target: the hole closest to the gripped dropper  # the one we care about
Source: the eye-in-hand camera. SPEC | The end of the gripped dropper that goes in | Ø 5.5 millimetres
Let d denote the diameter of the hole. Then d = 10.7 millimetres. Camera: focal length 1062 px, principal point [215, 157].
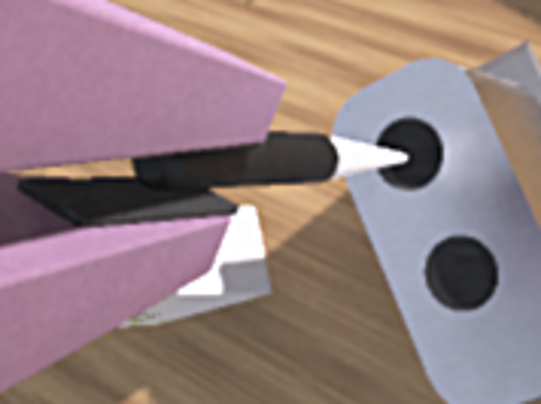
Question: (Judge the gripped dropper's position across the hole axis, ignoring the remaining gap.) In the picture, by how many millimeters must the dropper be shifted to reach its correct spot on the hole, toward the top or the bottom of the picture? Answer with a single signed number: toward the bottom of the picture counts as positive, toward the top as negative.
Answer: -0.7 mm
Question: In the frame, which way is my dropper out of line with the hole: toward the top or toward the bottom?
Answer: bottom
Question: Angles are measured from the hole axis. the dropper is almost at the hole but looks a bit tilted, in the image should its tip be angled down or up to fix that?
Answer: its tip should be angled down.
